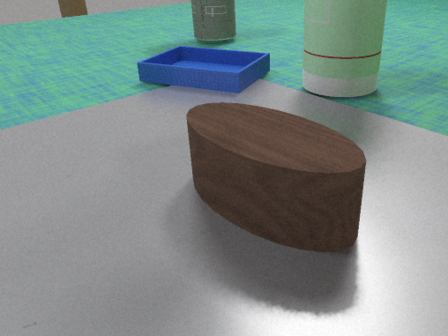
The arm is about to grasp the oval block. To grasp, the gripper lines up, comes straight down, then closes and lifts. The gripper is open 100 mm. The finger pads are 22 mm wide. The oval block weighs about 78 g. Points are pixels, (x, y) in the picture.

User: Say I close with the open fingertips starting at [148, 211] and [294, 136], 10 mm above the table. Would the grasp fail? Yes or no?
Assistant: No
